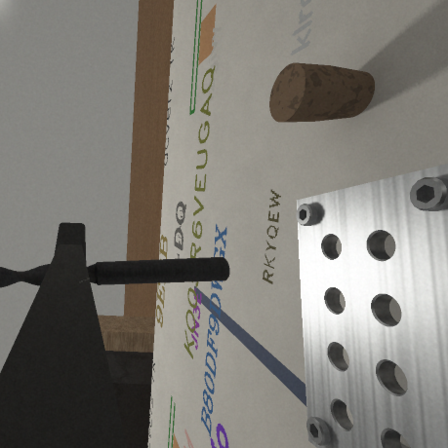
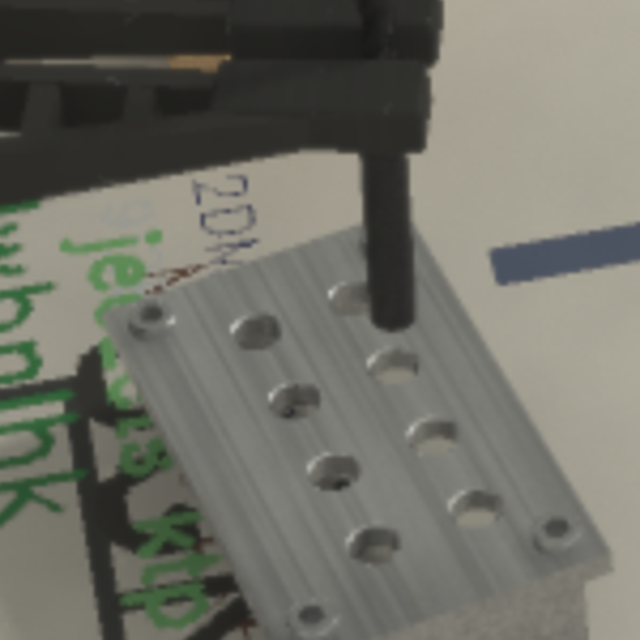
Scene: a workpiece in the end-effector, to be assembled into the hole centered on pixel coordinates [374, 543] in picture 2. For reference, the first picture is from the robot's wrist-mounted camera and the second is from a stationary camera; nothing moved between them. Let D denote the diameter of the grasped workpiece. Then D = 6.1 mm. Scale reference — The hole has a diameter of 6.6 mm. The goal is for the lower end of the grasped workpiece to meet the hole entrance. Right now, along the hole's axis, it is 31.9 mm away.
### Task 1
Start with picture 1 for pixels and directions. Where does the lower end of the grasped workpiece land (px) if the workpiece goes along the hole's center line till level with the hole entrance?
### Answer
(351, 273)
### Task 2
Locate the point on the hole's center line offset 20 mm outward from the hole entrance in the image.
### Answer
(293, 242)
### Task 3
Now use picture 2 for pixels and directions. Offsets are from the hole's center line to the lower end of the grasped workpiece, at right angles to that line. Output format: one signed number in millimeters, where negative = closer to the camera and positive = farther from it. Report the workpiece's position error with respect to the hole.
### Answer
9
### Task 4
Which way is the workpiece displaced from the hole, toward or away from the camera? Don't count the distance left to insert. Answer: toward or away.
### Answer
away
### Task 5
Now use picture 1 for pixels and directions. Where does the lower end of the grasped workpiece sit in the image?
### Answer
(225, 268)
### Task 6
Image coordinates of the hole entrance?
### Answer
(380, 245)
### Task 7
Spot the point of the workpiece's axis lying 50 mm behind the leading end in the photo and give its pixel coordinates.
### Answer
(34, 275)
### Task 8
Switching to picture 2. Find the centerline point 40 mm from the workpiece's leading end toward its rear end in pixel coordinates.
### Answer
(378, 66)
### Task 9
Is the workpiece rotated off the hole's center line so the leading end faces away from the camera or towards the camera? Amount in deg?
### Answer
Towards, 5°
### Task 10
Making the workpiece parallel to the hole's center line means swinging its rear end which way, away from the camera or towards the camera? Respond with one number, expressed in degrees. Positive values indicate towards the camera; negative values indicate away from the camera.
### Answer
5
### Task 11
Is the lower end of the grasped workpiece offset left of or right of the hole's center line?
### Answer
Right
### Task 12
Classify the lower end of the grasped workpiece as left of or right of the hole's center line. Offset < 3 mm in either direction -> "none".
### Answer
Right
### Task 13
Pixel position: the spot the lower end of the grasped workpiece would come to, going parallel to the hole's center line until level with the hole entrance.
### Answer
(413, 488)
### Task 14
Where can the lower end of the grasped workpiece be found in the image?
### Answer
(393, 320)
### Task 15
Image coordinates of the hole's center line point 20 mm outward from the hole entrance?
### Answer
(360, 440)
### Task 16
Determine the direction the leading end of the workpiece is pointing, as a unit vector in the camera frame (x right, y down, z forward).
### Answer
[0.04, 0.71, 0.71]
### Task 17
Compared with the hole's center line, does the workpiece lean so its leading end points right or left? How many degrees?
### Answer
Left, 3°
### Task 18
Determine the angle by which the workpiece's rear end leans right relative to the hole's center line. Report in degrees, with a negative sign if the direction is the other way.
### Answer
3
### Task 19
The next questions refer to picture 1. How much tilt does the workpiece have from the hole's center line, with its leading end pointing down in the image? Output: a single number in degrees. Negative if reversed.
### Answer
-4
